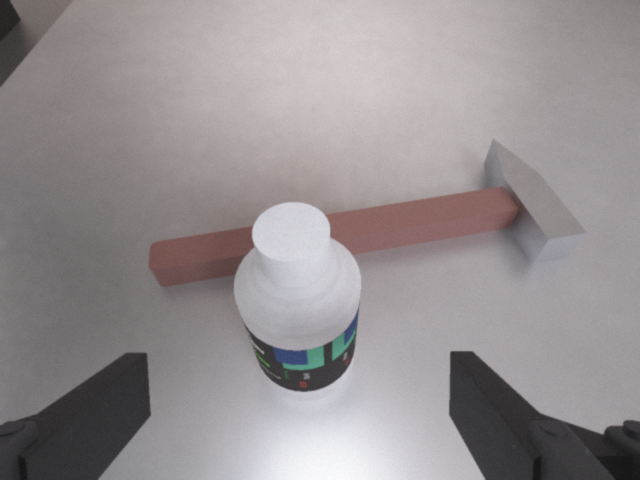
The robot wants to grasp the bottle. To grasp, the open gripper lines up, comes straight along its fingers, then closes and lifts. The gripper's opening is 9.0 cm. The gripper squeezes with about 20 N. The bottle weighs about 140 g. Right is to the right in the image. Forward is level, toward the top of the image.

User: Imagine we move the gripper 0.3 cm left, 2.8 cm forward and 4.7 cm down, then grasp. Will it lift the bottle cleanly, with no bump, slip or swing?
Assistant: No

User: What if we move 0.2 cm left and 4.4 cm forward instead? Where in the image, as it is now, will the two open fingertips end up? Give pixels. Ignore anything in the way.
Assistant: (175, 266) and (419, 264)

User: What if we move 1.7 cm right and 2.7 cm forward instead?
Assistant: (218, 304) and (482, 302)

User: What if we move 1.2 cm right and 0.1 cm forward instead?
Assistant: (190, 380) and (490, 379)

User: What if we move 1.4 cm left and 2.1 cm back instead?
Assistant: (74, 465) and (410, 466)
